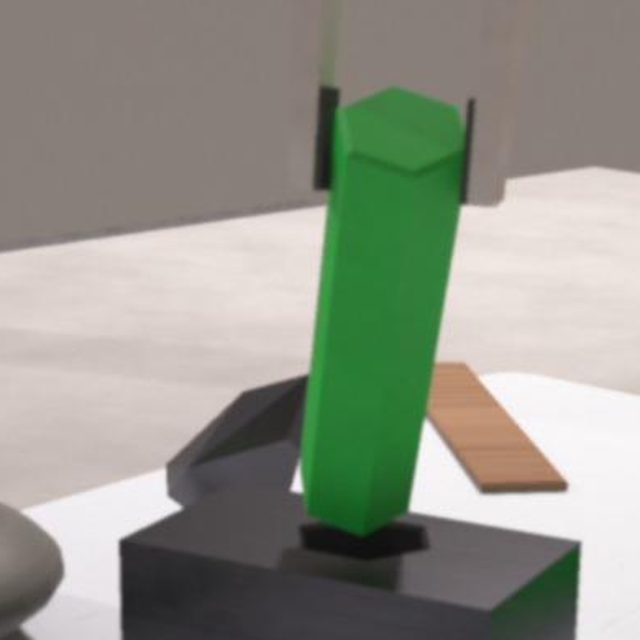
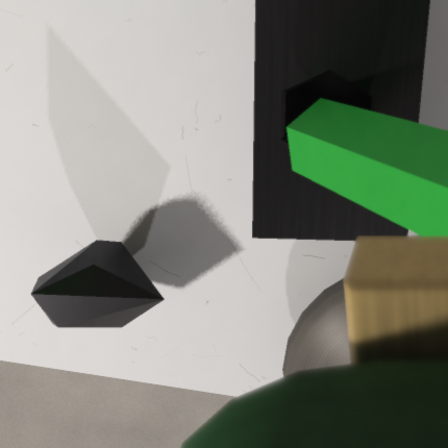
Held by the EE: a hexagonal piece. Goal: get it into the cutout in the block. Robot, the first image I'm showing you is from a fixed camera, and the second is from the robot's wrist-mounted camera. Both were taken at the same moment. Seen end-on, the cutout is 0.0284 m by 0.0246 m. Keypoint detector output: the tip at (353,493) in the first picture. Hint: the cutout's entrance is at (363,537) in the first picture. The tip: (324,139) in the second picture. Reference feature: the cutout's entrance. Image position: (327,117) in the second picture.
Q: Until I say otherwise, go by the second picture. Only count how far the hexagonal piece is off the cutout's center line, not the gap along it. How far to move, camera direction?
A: 3 mm toward the camera.

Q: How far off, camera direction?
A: 3 mm too far from the camera.

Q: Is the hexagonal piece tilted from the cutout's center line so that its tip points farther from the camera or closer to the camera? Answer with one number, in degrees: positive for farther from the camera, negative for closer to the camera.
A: 23

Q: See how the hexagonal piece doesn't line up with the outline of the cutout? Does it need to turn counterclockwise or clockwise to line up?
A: clockwise

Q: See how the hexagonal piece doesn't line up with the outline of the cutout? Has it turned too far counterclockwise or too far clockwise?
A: counterclockwise

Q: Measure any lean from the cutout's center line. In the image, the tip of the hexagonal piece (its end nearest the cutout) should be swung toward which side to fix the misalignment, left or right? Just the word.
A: right
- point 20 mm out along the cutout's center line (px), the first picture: (365,443)
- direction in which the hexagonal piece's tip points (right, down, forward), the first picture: [-0.11, 0.62, 0.78]
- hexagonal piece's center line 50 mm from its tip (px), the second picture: (407,170)
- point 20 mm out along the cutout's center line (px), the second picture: (321,150)
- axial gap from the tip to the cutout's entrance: 9 mm
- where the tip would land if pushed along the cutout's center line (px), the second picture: (327,125)
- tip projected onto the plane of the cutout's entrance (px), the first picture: (352,535)
